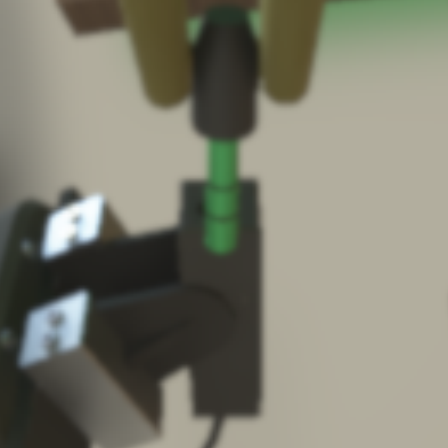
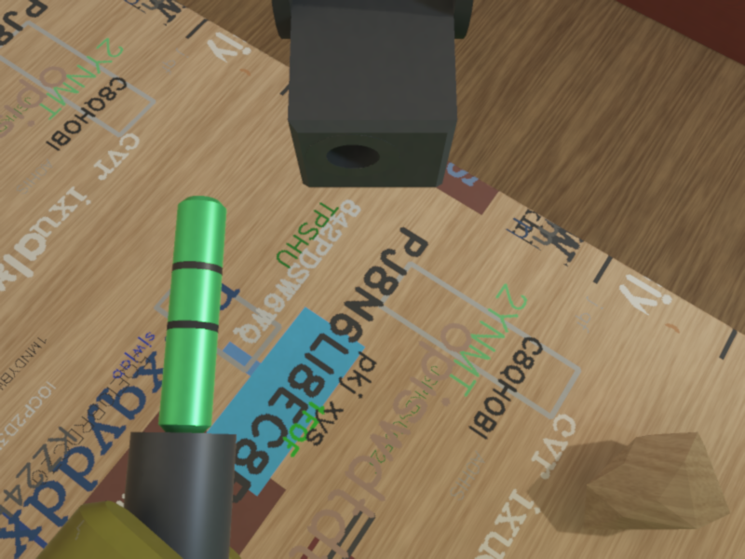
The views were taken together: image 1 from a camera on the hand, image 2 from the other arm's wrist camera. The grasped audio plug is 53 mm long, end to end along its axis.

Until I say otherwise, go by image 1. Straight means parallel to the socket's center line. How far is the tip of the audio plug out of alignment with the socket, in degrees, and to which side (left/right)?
3 degrees, left

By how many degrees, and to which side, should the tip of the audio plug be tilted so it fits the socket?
3° to the right

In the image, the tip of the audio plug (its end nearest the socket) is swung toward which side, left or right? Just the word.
left

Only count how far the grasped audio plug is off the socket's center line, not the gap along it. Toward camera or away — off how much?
20 mm toward the camera.

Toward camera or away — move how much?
20 mm away from the camera.

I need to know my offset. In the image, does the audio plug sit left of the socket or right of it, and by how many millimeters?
Right of it, 2 mm

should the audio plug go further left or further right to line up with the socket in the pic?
further left
